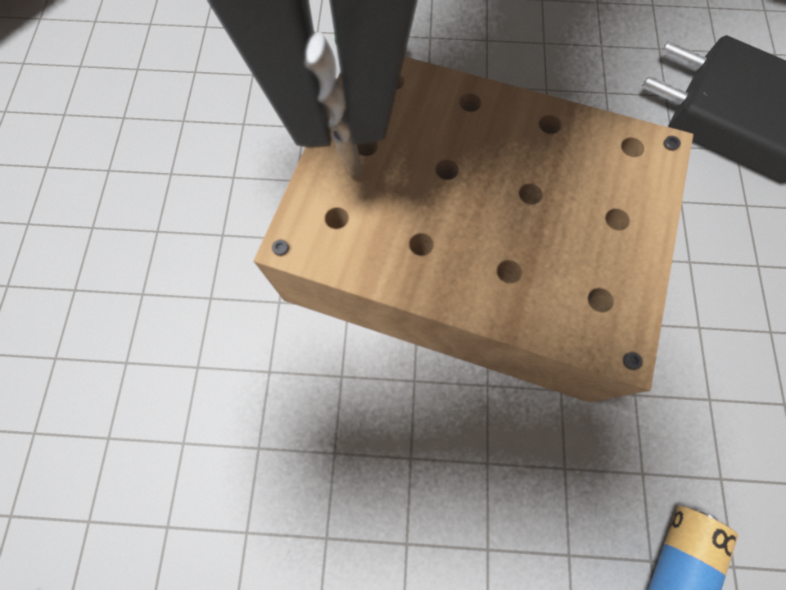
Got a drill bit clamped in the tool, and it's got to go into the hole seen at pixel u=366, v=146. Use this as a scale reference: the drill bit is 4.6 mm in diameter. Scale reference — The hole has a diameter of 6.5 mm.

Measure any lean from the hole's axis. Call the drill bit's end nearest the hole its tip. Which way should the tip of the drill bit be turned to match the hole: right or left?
Left

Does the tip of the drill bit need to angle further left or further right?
Further left

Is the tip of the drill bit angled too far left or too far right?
Too far right

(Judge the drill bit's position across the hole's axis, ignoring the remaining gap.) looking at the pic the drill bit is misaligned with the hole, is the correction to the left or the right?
to the right

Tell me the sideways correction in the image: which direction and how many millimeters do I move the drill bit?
Right, 4.1 mm

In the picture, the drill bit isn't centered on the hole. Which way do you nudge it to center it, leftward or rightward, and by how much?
Rightward, 4.1 mm

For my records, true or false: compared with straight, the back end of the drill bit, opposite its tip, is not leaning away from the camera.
True

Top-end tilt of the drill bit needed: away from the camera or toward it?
The top end needs tilting 15.5° away from the camera.

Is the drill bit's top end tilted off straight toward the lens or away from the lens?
Toward the lens, 15.5 degrees.

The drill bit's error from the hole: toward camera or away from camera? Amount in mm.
Toward camera, 8.6 mm.
